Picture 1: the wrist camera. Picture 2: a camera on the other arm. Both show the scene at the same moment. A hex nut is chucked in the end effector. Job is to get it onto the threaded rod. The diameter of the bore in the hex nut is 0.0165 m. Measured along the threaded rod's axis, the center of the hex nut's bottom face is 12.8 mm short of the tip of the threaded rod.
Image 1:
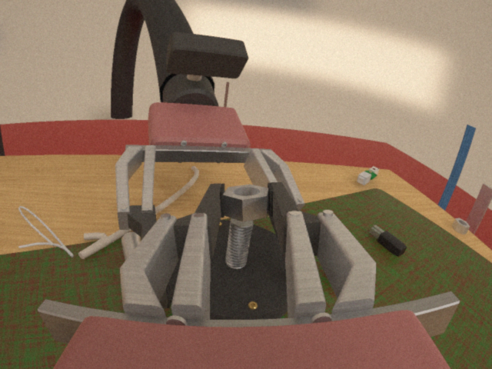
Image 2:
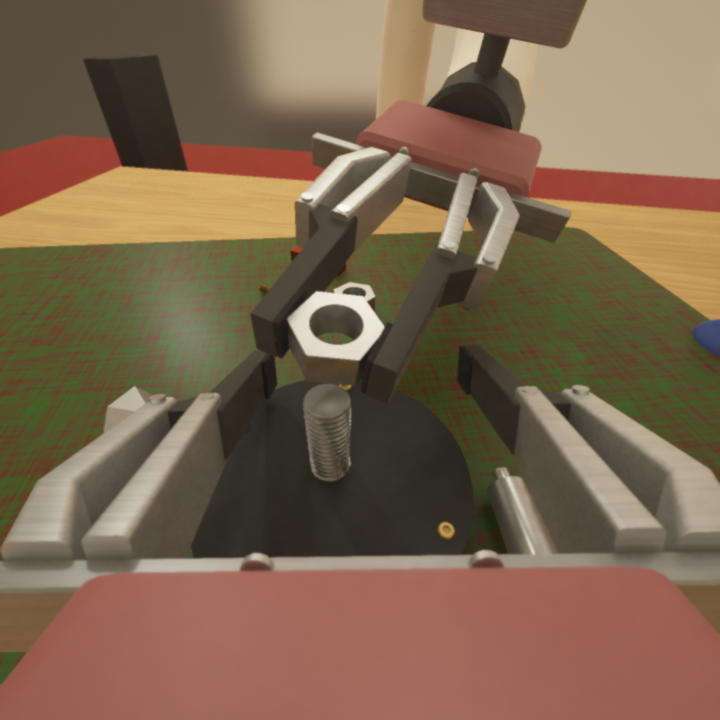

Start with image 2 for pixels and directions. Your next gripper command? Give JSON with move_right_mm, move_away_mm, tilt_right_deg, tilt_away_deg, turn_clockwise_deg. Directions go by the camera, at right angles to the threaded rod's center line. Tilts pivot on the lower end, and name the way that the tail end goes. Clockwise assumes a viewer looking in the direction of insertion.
{"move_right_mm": -3.3, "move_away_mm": -9.2, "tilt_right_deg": -4, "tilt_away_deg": 12, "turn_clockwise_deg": 0}
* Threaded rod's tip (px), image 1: (242, 220)
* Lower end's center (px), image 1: (246, 212)
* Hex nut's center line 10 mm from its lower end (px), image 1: (246, 196)
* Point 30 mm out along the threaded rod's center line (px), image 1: (248, 180)
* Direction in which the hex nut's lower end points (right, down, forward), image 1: [0.03, 0.95, 0.31]
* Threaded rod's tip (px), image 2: (326, 399)
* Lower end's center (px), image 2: (334, 351)
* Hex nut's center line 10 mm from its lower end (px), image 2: (335, 331)
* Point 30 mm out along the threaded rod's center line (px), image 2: (322, 326)
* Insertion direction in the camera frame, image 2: [-0.02, 0.75, 0.66]
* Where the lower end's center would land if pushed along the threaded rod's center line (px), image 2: (335, 379)
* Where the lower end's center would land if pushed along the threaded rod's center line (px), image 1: (244, 228)
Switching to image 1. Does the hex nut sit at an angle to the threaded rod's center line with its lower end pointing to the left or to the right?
Right
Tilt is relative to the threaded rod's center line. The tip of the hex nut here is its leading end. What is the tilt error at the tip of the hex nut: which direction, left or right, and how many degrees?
Right, 9.6°
